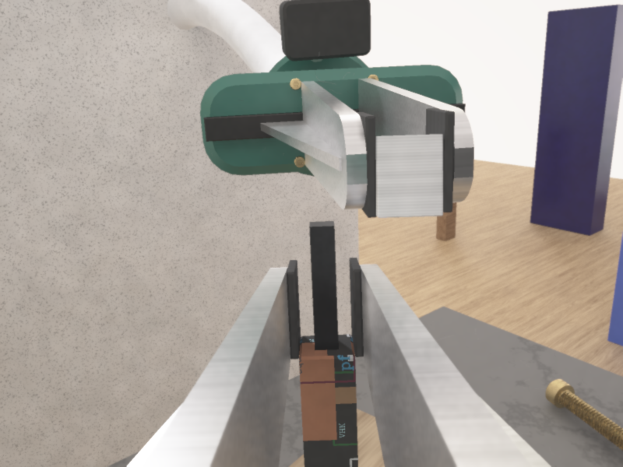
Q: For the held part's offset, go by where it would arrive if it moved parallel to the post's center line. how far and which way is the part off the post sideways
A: 19.6 mm right
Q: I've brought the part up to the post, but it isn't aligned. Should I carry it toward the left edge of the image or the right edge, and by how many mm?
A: The left edge, 19.6 mm
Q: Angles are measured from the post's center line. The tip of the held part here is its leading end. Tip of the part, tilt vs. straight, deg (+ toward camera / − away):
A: 6°
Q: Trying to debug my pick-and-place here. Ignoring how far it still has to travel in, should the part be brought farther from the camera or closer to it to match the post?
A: Farther
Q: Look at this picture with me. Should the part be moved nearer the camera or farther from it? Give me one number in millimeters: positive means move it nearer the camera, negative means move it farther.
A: -6.7 mm
